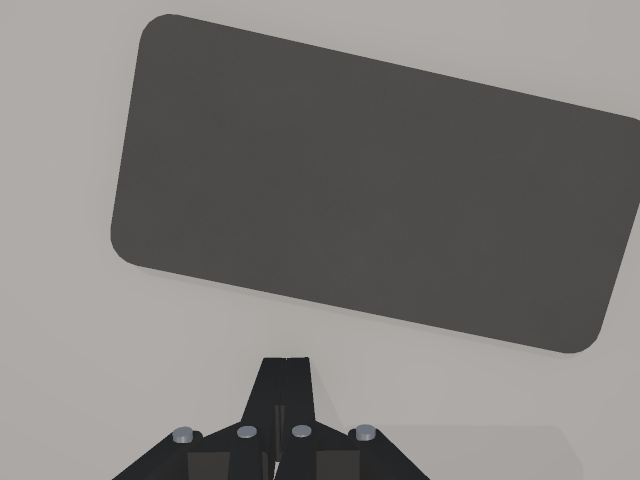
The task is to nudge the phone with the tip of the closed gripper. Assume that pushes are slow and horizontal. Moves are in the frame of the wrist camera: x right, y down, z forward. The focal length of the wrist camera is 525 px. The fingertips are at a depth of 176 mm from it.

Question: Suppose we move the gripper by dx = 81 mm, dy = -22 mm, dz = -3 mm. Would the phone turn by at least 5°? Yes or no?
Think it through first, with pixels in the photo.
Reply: The push goes from (286, 381) to (531, 316).
In the photo, it goes mostly right.
The center of mass is at (378, 191).
The push's line passes below the center of mass.
Pushing right, below the center of mass, turns it counterclockwise.
Answer: Yes

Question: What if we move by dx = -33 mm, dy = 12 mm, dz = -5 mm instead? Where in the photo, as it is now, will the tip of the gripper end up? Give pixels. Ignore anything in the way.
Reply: (183, 420)

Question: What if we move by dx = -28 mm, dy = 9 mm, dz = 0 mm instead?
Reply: (203, 407)

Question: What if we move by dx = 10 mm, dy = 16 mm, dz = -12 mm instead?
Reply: (314, 441)

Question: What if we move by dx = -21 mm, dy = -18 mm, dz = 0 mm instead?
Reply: (225, 328)
